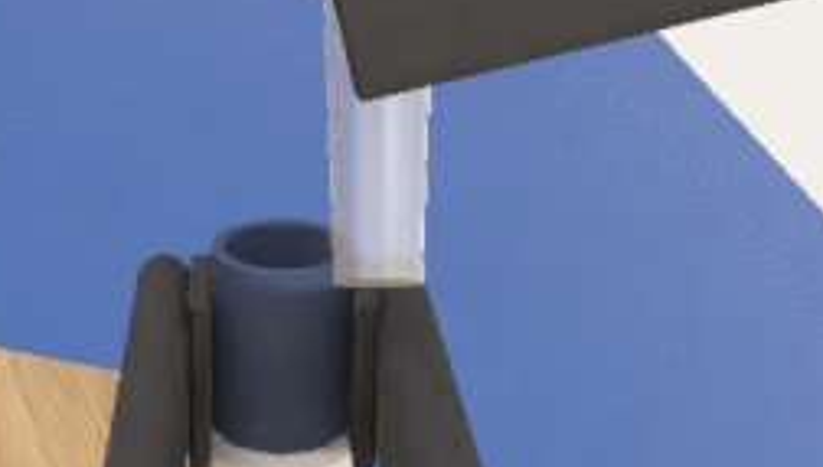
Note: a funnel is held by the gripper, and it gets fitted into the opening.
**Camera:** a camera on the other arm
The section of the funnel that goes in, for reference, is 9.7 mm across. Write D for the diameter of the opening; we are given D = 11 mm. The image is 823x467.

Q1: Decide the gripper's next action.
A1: Tilt the funnel's rear end 30° toward the viewer, pivoting on its tip. Move the funnel 8.8 mm to the left and 12.7 mm away from the viewer. Then slide it straight in.
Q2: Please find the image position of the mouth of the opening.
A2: (281,245)
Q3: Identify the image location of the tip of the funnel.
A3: (377,283)
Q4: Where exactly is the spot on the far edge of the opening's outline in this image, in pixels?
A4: (283,223)
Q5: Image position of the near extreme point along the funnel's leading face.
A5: (378,279)
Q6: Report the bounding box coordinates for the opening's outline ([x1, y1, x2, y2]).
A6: [224, 223, 339, 269]
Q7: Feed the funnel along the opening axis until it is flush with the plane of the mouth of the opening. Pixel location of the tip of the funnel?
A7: (377,305)
